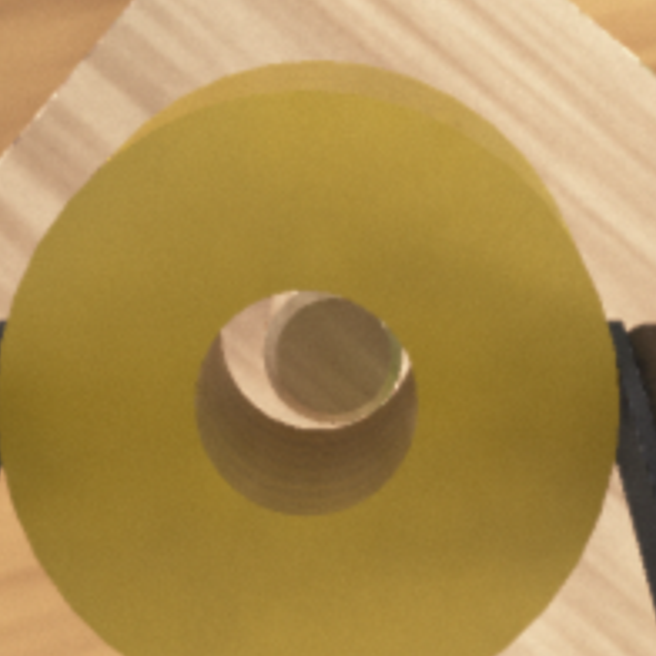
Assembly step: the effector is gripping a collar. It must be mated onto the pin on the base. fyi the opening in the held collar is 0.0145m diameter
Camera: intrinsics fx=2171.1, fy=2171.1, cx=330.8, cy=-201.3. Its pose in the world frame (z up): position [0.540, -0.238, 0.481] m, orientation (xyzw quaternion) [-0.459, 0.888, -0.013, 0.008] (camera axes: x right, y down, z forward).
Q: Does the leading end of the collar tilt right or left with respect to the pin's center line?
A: right

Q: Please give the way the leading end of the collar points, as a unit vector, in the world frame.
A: [-0.01, -0.02, -1.00]

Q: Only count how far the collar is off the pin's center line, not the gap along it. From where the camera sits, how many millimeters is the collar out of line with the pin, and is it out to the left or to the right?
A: 1.1 mm, to the left

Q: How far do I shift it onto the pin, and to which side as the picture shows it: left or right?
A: 1.1 mm to the right

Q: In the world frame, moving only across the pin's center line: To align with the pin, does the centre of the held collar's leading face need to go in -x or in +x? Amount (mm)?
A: -x, 3.3 mm

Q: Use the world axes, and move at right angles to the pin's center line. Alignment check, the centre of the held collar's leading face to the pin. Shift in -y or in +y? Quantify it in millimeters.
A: +y, 1.0 mm

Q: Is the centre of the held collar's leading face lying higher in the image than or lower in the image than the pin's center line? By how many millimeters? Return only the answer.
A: higher, 3.2 mm

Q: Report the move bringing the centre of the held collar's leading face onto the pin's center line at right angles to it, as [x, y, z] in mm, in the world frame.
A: [-3.3, 1.0, 0.0]
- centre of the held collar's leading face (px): (318, 331)
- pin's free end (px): (333, 356)
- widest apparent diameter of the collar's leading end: 545 px
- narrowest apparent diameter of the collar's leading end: 536 px
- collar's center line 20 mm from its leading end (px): (307, 398)
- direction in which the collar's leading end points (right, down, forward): [0.03, 0.03, 1.00]
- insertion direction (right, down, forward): [0.00, 0.03, 1.00]

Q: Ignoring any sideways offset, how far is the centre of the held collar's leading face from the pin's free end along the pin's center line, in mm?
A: Can't tell exactly when looking along the axis: about 0 to 9 mm. A look from the side would settle it.
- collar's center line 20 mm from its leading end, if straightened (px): (315, 397)
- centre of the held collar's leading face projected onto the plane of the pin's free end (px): (318, 314)
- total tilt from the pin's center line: 2 degrees
